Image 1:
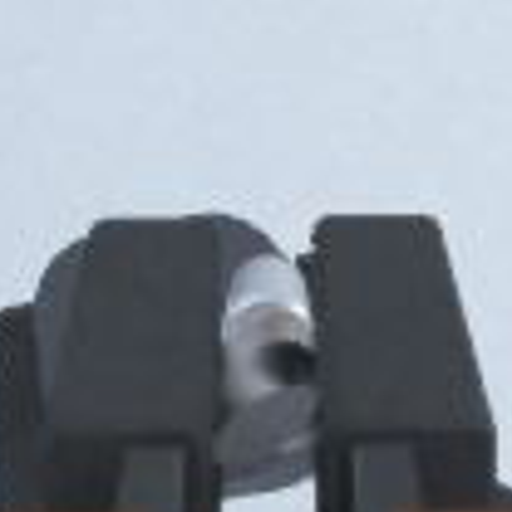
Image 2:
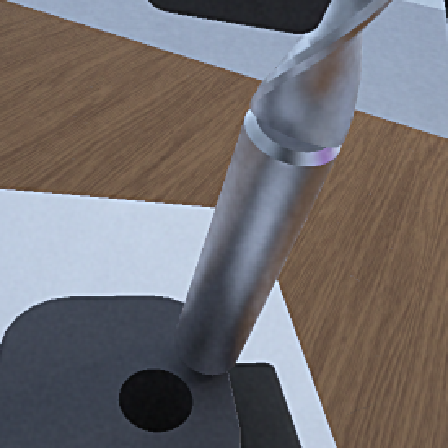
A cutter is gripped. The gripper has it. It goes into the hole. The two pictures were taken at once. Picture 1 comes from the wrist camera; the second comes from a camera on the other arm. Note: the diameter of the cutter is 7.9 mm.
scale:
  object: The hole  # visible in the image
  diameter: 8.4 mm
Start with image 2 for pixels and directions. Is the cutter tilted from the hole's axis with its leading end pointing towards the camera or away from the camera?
away
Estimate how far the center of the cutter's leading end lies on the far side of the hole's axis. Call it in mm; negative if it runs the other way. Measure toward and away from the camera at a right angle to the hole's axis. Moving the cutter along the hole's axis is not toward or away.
7.4
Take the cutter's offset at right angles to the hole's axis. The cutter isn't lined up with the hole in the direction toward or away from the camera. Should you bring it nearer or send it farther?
Nearer
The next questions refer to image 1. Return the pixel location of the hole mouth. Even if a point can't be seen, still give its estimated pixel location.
x=217, y=365
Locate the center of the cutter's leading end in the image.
x=267, y=293
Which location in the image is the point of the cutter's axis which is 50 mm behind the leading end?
x=266, y=357
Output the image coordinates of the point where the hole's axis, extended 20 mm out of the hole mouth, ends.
x=181, y=344
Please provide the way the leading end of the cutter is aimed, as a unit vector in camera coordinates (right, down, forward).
[0.01, -0.11, 0.99]
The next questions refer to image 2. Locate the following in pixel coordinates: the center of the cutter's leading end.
x=205, y=346
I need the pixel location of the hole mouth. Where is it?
x=155, y=398
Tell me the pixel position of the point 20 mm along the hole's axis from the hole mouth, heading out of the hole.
x=159, y=261
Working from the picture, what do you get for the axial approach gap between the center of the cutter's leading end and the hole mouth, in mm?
1.1 mm
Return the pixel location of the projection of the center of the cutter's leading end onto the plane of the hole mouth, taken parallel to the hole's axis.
x=205, y=352
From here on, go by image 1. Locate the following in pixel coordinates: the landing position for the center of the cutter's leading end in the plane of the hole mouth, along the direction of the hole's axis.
x=269, y=294
